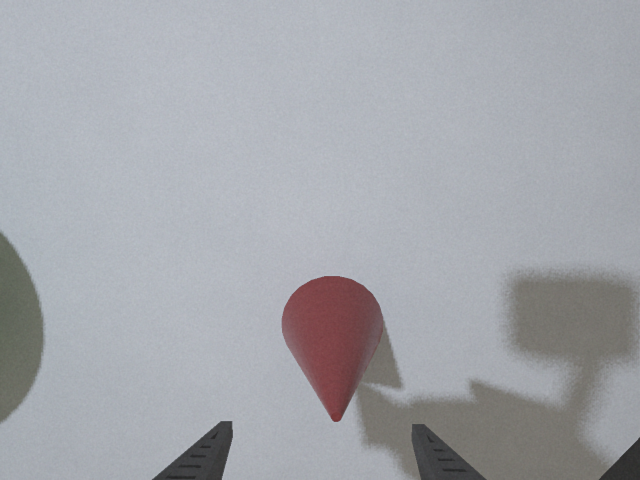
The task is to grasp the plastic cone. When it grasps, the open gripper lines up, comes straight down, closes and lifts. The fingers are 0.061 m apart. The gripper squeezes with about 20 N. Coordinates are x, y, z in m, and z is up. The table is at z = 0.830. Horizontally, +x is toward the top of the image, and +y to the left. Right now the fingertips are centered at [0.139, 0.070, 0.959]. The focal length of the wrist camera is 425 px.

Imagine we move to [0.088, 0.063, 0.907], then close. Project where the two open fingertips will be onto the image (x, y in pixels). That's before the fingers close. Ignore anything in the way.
[274, 455] and [400, 456]

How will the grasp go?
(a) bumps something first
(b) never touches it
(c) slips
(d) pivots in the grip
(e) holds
b

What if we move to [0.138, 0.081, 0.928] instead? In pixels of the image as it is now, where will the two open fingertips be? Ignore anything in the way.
[223, 383] and [371, 385]

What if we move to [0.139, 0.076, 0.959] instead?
[216, 429] and [395, 431]

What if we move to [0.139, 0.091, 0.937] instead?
[191, 393] and [346, 395]

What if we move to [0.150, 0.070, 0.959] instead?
[231, 400] and [413, 403]

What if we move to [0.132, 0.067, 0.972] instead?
[235, 473] and [428, 476]

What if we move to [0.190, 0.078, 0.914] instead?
[232, 254] and [376, 255]

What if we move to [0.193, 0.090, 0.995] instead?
[109, 316] and [369, 319]
